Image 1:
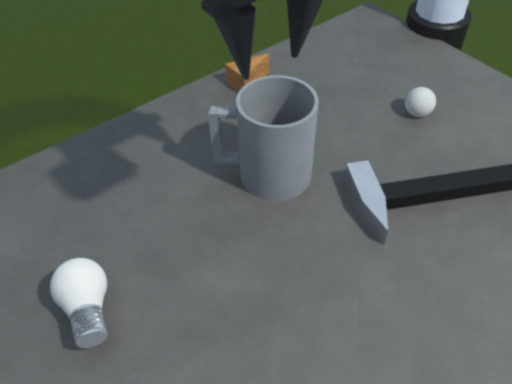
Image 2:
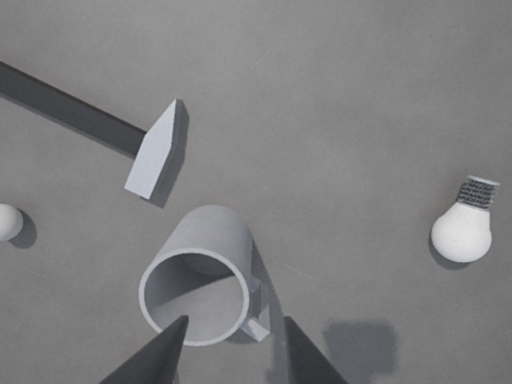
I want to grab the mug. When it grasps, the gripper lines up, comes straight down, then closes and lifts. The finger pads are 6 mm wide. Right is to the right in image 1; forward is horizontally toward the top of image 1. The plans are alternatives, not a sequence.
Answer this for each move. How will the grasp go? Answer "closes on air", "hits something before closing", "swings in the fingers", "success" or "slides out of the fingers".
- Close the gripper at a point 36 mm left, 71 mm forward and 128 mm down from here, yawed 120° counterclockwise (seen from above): success
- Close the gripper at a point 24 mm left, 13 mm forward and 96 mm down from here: success
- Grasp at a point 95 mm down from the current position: hits something before closing
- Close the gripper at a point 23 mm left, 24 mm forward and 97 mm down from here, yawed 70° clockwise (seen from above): hits something before closing
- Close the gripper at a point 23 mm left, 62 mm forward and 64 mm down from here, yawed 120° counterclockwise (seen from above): closes on air
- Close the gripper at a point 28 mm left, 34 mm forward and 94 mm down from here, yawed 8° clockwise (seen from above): success
